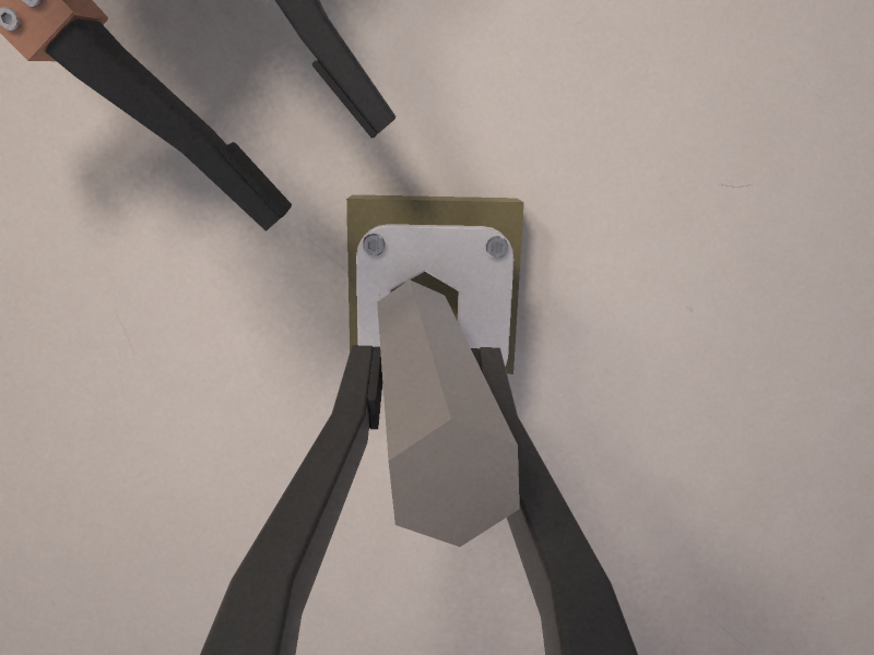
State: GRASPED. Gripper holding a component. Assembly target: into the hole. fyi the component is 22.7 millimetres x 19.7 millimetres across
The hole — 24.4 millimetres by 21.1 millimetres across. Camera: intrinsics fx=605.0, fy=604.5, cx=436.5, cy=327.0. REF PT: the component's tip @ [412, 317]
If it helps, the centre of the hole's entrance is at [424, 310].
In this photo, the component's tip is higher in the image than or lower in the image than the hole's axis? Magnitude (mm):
higher, 1.0 mm
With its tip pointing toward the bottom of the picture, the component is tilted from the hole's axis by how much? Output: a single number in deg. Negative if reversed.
-1
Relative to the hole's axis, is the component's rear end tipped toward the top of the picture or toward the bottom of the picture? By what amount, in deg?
down, 1°
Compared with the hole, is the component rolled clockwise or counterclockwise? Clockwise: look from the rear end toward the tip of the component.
counterclockwise
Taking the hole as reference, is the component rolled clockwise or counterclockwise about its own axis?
counterclockwise
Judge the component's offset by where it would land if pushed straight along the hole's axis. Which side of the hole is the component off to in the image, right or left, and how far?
Left, 3.3 mm
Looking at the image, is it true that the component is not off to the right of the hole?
Yes
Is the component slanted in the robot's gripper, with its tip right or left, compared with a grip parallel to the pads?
left
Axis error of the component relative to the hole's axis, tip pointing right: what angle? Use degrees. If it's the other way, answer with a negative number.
-6
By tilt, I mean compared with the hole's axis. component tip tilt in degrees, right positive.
-6
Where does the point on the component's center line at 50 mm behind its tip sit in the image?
[430, 385]
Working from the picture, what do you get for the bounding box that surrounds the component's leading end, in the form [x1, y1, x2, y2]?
[377, 281, 447, 351]
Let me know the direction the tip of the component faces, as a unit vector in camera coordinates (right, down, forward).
[-0.11, -0.31, 0.95]
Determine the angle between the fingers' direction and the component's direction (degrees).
23°
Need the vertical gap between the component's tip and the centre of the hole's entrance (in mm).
11.5 mm
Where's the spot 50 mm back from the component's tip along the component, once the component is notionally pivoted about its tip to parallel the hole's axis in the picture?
[406, 381]
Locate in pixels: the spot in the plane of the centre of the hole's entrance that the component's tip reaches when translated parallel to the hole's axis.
[413, 307]
